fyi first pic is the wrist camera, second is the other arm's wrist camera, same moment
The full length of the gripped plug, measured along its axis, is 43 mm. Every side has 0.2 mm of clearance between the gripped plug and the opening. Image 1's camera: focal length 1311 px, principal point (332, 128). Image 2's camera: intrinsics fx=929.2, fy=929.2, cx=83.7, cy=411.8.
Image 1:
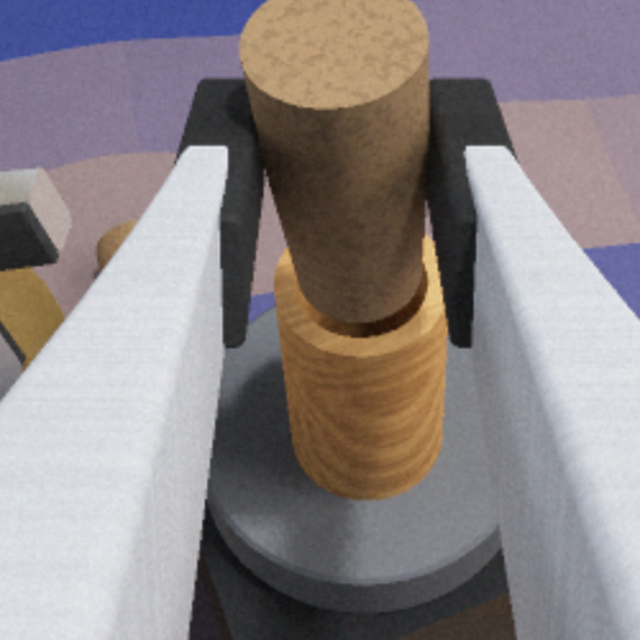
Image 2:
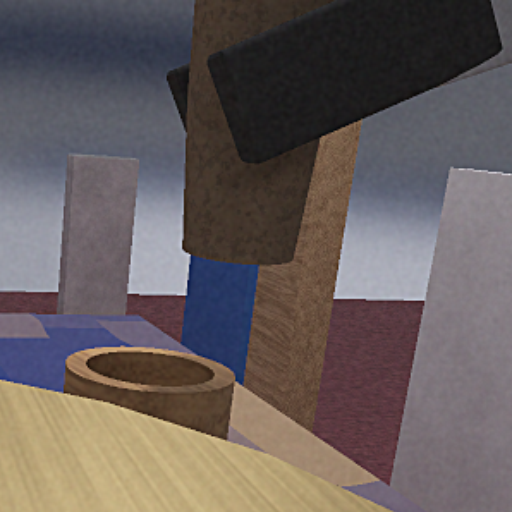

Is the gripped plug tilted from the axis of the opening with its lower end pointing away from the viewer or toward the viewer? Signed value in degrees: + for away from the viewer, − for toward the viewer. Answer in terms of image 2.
3

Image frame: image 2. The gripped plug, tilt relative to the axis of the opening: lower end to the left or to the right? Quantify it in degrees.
0°

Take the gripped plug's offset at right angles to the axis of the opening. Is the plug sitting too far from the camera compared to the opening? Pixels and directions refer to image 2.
Yes
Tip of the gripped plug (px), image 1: (359, 271)
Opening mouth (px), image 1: (361, 281)
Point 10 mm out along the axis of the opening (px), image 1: (359, 241)
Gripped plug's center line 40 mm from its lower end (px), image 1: (335, 59)
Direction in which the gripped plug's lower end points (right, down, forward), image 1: [0.08, 0.68, 0.73]
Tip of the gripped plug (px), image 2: (237, 253)
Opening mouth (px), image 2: (150, 367)
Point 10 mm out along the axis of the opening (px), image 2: (156, 305)
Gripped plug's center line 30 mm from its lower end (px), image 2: (263, 43)
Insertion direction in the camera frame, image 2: [-0.08, 0.95, 0.31]
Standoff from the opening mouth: 18.8 mm
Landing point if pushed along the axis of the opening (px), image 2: (222, 371)
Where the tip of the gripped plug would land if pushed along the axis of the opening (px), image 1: (362, 347)

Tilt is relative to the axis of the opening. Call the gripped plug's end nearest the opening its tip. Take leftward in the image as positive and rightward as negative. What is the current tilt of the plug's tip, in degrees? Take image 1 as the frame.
-3°

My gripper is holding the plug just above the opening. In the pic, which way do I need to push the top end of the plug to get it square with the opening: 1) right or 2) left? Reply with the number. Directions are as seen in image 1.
1
